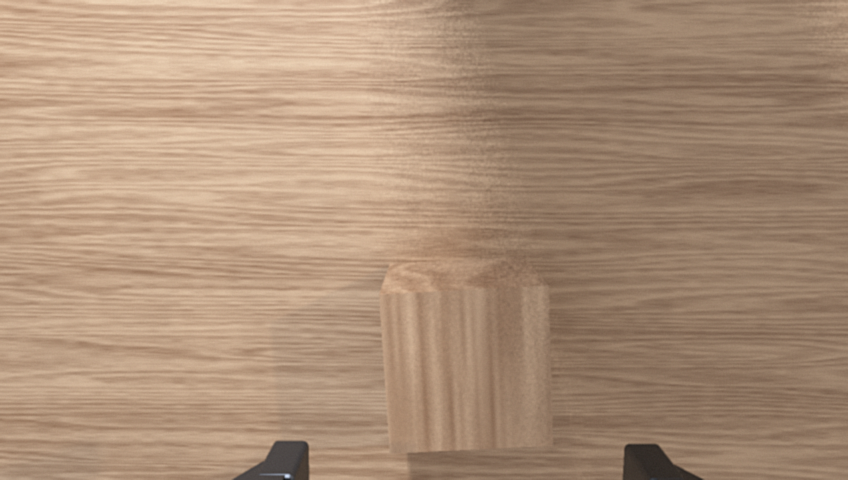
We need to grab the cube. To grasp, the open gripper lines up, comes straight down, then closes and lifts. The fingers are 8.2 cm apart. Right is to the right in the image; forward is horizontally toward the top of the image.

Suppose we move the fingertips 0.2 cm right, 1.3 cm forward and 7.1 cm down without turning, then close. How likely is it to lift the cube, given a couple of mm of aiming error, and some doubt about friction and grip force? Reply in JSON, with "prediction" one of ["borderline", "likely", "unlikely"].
{"prediction": "borderline"}
